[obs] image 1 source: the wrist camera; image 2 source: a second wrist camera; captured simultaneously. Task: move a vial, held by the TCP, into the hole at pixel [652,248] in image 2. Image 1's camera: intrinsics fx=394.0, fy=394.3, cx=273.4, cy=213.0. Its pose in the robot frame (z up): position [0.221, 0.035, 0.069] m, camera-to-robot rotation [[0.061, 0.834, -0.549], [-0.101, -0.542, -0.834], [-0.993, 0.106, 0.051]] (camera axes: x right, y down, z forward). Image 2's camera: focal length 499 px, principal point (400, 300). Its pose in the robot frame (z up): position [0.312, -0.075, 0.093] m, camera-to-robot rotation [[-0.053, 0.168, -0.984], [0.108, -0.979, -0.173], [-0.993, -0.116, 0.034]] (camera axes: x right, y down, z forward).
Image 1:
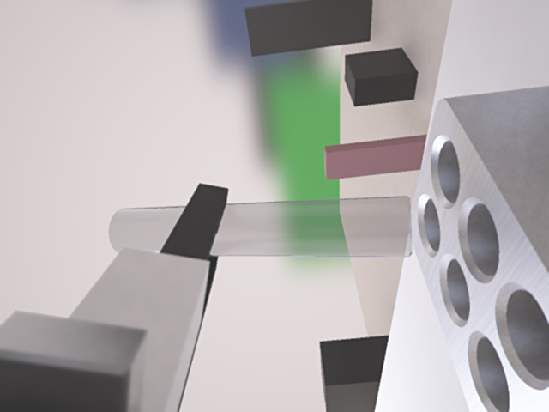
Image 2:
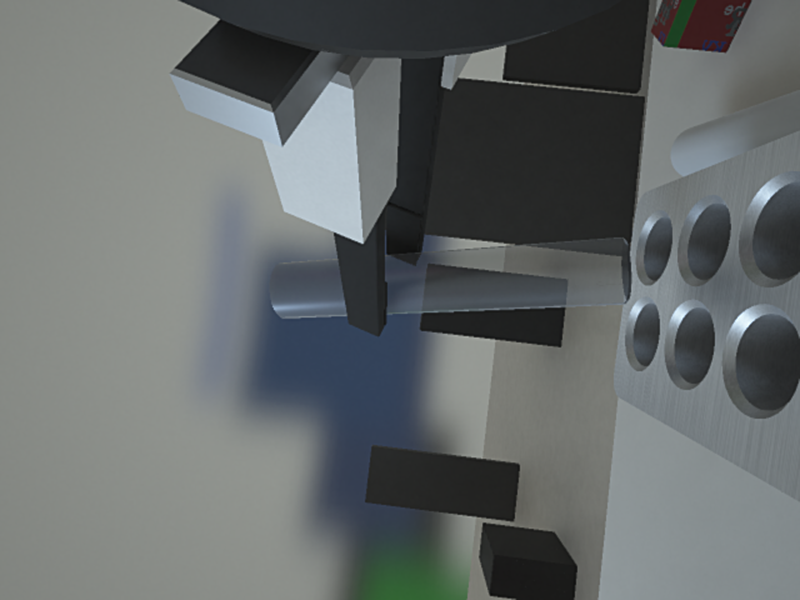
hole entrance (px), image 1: (444, 172)
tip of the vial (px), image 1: (411, 226)
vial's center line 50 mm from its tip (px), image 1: (273, 228)
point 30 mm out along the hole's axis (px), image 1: (356, 182)
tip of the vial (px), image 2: (626, 270)
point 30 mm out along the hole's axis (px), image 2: (564, 238)
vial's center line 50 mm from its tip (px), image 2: (466, 280)
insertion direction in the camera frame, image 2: [0.99, 0.12, -0.03]
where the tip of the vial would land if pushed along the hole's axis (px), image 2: (670, 275)
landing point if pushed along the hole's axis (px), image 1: (451, 222)
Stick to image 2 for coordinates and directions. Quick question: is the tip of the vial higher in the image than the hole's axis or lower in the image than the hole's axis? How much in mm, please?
lower, 8.1 mm
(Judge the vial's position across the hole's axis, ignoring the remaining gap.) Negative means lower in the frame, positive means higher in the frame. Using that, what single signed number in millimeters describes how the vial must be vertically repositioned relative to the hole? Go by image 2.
+8.1 mm
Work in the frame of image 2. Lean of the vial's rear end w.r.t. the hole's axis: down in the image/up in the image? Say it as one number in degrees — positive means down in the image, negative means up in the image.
11
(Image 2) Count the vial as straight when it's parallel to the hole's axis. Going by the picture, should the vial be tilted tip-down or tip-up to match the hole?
tip-down
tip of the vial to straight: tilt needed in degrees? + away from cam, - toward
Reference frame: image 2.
+13°
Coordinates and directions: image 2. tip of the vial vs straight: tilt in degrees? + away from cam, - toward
-13°
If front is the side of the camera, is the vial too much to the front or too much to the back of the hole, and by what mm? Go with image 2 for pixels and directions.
Too much to the front, 15.3 mm.
